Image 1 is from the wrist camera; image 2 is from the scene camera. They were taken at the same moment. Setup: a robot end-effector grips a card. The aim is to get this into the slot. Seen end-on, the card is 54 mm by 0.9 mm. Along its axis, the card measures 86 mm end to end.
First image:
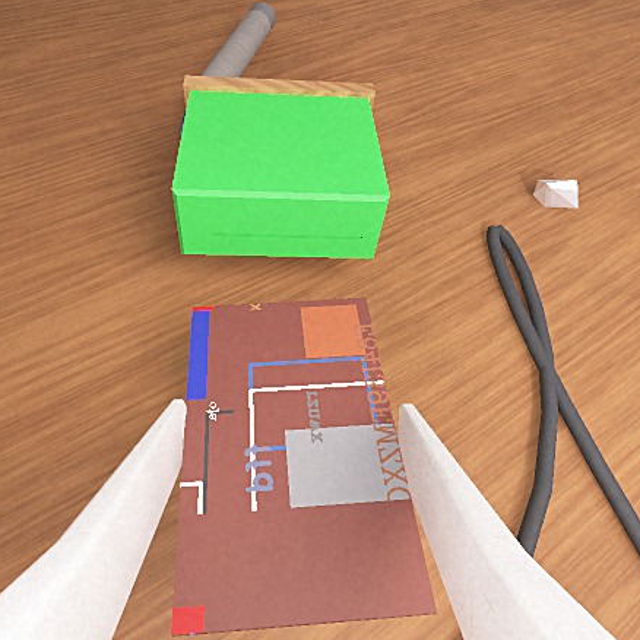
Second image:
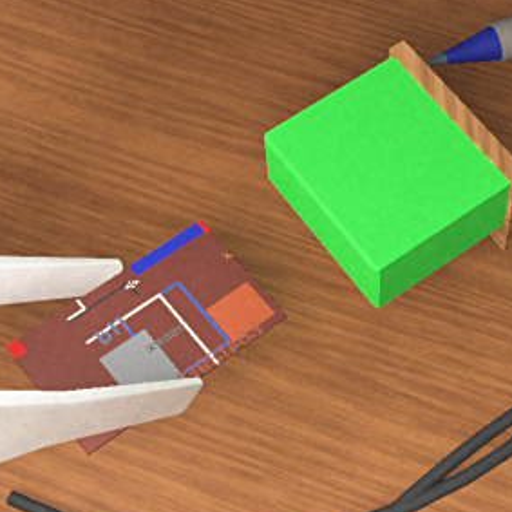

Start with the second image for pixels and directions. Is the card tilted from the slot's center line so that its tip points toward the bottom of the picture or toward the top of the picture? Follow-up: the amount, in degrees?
1.4° up
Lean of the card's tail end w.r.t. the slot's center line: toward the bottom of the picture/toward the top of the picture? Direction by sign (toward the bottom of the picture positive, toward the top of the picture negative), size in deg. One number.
+1.4
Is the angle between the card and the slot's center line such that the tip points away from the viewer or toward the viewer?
away
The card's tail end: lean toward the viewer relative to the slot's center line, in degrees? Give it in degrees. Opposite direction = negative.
+3.5
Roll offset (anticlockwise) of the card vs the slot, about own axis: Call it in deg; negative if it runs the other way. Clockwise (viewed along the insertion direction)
+3.2
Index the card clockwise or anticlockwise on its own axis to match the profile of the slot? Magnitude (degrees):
3.2° clockwise
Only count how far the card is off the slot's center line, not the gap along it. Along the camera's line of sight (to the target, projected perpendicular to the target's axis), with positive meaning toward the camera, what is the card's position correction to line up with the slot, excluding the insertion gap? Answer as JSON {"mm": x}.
{"mm": -3}
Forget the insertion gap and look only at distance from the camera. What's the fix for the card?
Move it away from the camera.
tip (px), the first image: (279, 302)
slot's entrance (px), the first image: (287, 236)
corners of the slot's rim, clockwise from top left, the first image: (213, 233), (359, 237), (359, 239), (213, 235)
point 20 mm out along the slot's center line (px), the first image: (288, 278)
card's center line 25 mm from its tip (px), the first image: (285, 370)
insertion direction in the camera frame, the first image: [-0.02, -0.77, 0.64]
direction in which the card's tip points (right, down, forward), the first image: [-0.07, -0.74, 0.67]
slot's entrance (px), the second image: (323, 231)
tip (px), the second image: (243, 267)
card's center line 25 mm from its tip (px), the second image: (188, 304)
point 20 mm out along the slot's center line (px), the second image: (279, 259)
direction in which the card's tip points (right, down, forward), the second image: [0.78, -0.50, 0.38]
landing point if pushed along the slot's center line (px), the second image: (317, 219)
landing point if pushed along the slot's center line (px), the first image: (278, 226)
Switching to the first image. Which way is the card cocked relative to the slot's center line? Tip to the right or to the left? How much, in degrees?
2.9° left
